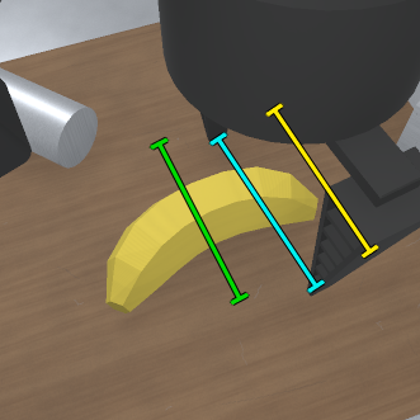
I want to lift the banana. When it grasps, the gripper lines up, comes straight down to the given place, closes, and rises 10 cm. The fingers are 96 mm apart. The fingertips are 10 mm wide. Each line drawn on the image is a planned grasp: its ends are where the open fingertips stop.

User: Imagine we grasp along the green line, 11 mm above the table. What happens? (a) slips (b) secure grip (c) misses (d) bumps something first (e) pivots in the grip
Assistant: b
